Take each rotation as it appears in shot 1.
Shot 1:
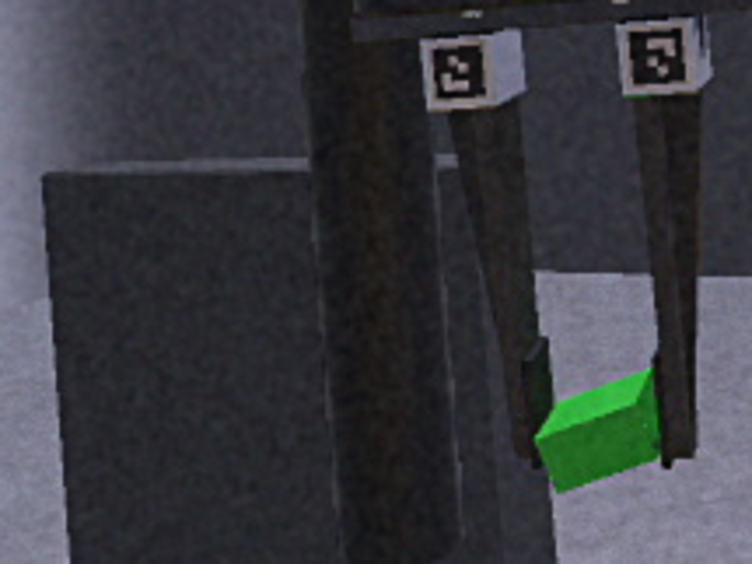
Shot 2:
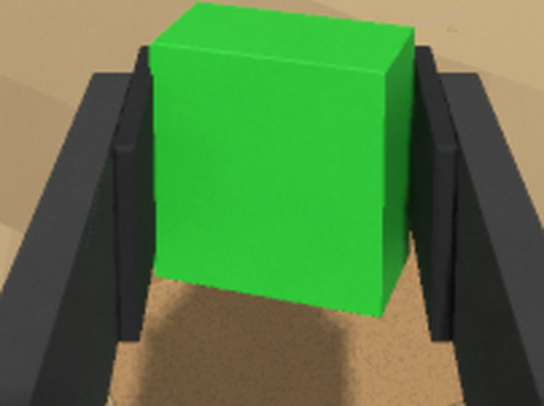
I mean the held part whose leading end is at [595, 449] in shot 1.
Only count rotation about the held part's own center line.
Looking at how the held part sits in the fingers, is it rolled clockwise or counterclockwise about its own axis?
counterclockwise

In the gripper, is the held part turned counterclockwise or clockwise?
counterclockwise

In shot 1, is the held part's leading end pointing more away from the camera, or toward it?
toward

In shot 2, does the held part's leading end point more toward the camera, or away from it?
away
